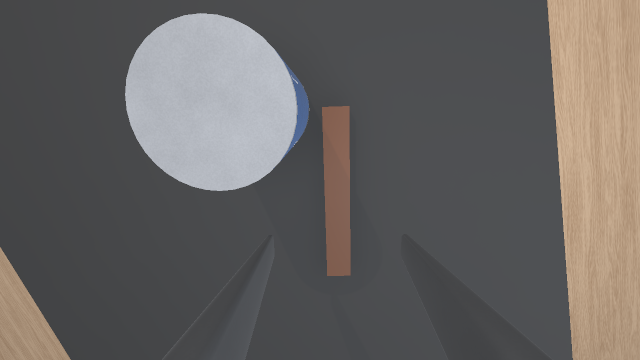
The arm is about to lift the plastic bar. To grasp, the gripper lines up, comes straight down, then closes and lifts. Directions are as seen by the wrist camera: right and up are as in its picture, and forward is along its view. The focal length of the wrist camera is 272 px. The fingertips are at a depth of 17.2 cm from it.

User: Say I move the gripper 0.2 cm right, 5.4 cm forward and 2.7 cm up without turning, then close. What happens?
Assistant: The fingers miss it, and close on air.

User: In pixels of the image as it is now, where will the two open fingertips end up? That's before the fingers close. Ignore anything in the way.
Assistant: (287, 197) and (384, 197)
